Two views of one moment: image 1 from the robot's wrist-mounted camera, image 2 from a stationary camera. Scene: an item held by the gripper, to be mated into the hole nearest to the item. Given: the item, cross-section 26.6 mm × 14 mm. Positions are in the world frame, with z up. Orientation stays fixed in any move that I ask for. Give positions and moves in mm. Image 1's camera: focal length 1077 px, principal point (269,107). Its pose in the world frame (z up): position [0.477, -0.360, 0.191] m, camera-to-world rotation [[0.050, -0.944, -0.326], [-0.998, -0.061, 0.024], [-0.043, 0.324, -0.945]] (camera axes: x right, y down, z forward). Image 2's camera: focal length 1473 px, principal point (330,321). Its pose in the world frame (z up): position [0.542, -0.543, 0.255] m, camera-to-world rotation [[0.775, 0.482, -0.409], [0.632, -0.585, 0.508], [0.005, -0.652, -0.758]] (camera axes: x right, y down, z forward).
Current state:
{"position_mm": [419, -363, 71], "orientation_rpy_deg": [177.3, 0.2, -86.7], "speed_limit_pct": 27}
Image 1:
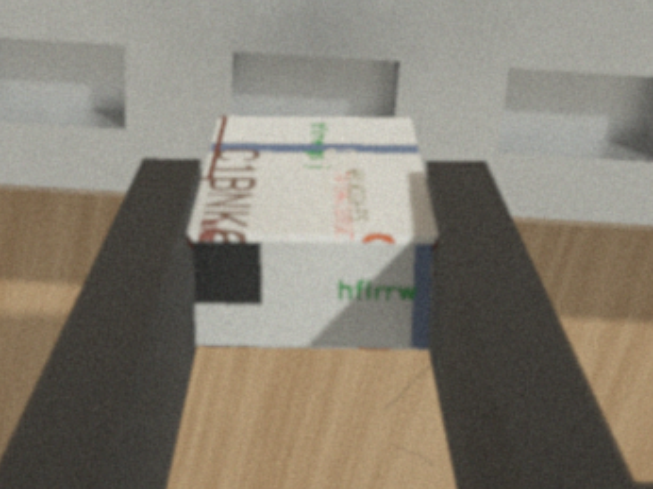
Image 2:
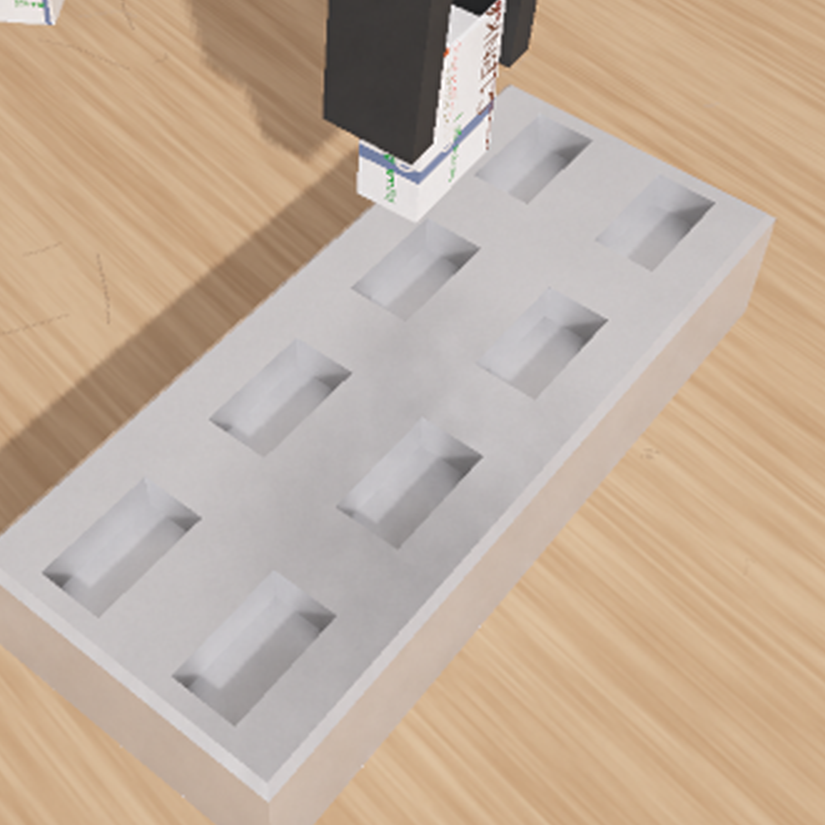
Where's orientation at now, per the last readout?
[177.3, 0.2, -86.7]

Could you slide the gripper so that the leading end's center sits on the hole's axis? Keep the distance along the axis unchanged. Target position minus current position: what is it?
[0, 0, 0]

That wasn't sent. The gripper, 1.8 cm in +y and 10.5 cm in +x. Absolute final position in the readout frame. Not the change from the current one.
[524, -345, 71]
